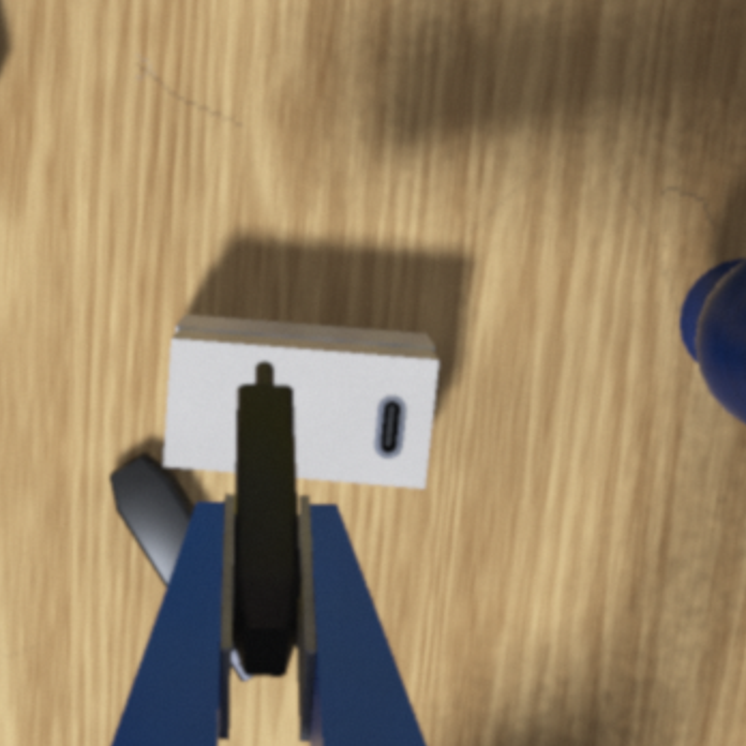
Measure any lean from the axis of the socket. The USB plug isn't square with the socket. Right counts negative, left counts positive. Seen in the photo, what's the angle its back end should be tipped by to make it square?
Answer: 2.0°
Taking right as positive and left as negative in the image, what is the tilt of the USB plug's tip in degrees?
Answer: -2.0°
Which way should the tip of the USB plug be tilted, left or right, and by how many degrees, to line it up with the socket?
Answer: Right, 2.0 degrees
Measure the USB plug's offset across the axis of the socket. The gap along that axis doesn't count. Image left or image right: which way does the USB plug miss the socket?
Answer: Image left
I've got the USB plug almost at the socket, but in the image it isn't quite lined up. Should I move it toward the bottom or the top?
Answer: bottom
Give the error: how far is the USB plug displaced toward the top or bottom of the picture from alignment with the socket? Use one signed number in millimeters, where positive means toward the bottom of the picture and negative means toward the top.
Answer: -12.7 mm
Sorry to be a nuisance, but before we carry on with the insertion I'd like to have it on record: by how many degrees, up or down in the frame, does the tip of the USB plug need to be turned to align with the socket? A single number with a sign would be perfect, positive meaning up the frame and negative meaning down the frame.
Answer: -26.1°
